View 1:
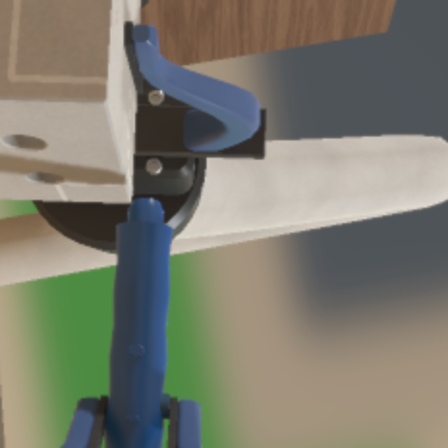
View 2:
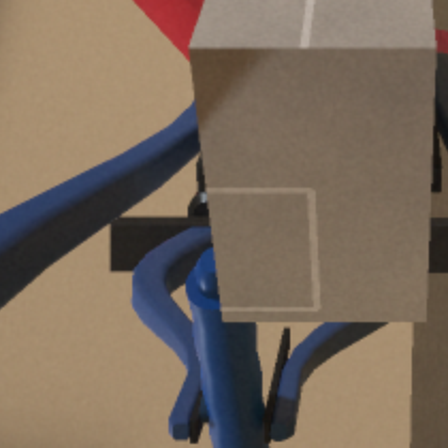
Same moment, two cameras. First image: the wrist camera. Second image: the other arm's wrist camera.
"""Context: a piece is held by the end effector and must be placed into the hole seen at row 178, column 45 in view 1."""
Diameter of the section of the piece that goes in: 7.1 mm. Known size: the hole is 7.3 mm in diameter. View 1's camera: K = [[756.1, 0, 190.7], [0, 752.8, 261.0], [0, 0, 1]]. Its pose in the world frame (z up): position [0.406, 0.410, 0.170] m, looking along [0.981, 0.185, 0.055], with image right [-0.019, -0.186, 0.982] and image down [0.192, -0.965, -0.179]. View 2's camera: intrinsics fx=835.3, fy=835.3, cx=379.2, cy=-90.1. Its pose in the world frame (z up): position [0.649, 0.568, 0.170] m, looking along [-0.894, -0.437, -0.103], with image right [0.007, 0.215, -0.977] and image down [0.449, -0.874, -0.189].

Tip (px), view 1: [146, 201]
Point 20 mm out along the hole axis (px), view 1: [38, 278]
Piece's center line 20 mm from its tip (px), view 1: [141, 301]
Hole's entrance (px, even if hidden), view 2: [334, 235]
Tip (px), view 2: [215, 259]
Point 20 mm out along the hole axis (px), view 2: [337, 316]
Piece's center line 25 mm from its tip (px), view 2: [228, 357]
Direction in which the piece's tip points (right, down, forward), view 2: [-0.01, -0.89, -0.45]
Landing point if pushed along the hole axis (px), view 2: [213, 243]
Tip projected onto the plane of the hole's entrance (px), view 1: [147, 184]
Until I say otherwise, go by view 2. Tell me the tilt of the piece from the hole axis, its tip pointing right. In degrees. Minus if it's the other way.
-1
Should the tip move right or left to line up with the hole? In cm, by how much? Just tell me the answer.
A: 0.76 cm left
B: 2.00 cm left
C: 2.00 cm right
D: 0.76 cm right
C
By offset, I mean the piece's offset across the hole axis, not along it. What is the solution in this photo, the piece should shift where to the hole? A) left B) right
B
